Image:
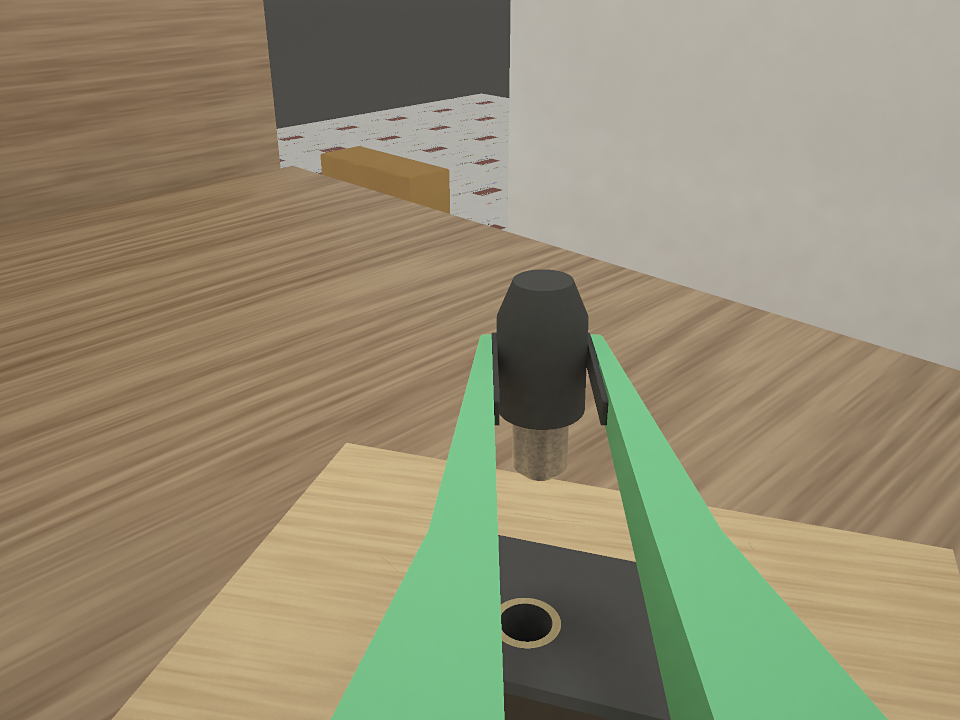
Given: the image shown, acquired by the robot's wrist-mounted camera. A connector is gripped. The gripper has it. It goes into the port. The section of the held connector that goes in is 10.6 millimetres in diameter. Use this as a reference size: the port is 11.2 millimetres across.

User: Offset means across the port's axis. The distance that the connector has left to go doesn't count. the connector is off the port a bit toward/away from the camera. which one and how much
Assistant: away, 4.0 mm
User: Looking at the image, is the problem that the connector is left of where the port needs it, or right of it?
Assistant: It's right of it.
